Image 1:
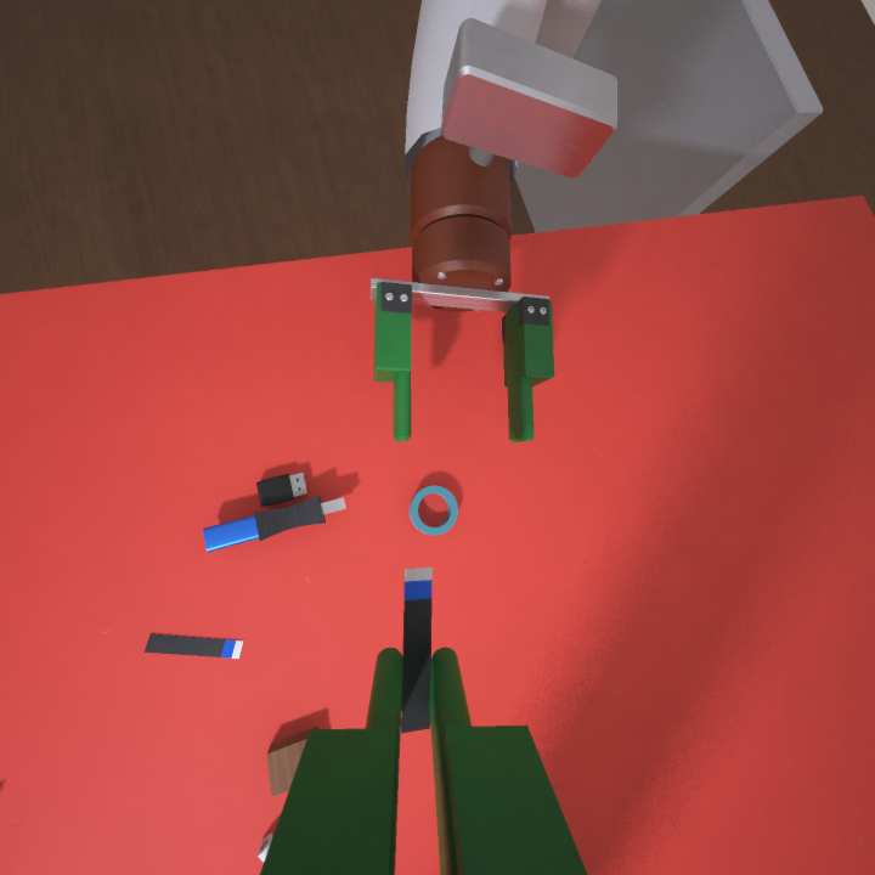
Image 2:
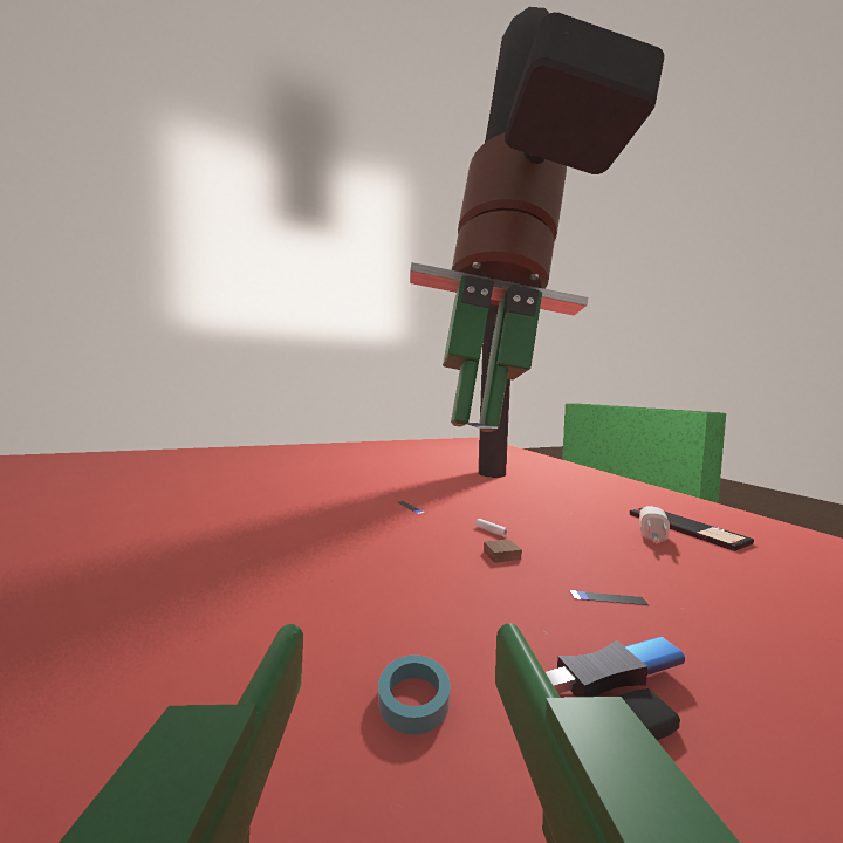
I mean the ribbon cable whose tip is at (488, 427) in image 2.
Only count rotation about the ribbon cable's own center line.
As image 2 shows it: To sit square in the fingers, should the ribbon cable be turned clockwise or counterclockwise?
Clockwise

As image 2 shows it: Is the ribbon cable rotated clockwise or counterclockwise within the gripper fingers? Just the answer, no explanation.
Counterclockwise

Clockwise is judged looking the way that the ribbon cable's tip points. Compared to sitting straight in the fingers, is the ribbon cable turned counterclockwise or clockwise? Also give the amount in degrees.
Clockwise, 10 deg
